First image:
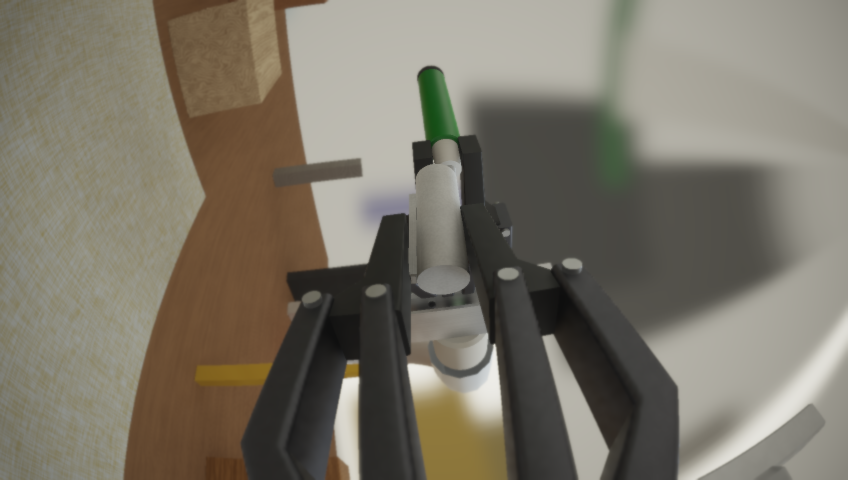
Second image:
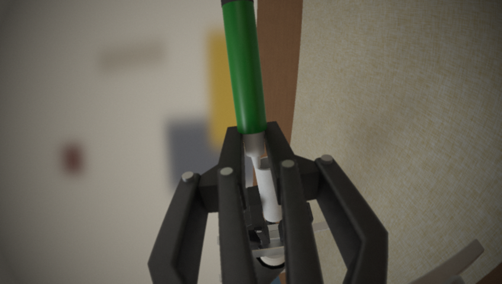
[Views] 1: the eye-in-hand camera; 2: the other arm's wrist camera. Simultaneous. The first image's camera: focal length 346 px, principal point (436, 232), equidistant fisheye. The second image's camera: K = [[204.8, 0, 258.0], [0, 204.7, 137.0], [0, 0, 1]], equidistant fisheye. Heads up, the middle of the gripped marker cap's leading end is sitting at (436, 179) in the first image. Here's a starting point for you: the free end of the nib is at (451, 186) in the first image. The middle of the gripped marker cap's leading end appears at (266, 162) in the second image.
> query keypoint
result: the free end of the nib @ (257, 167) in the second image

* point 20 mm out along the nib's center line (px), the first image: (459, 224)
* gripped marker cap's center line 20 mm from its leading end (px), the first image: (438, 216)
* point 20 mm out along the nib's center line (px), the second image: (260, 193)
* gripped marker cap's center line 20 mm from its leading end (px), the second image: (270, 187)
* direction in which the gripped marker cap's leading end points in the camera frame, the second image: [-0.15, -0.89, -0.42]
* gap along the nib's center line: 1 mm
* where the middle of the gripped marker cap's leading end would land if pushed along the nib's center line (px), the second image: (266, 161)
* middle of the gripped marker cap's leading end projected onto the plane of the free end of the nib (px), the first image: (435, 178)
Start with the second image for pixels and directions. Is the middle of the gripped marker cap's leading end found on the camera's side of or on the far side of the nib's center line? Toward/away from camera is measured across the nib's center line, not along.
far side
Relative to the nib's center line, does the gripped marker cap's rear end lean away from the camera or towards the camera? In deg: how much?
5° away
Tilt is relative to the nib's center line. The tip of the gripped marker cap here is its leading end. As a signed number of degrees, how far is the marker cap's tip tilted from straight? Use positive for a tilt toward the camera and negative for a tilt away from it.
+5°
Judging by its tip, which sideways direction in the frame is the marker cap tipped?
Left
